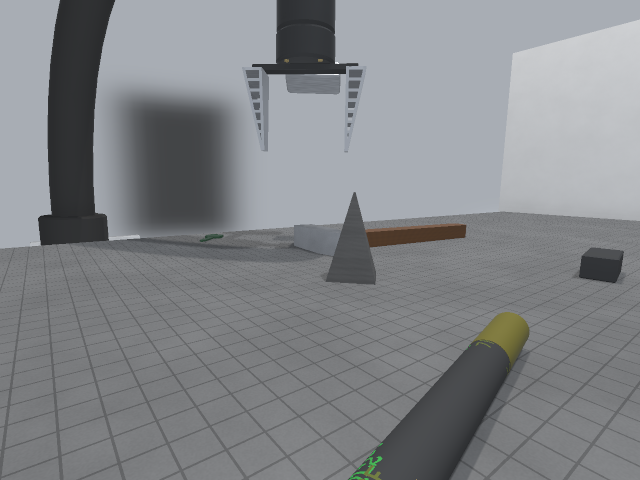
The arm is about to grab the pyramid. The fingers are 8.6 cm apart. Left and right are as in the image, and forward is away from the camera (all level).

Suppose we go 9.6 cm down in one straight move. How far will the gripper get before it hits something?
About 9.1 cm
